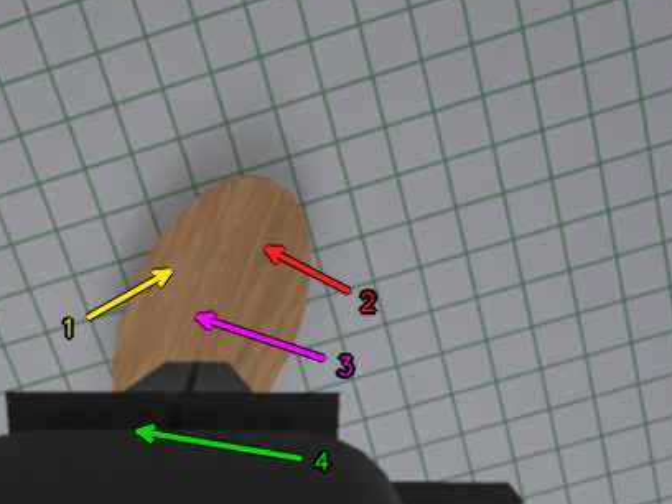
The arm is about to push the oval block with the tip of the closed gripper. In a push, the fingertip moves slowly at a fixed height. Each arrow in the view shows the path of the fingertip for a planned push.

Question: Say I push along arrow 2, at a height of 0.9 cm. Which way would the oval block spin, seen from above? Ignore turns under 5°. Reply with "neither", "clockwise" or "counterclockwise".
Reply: counterclockwise
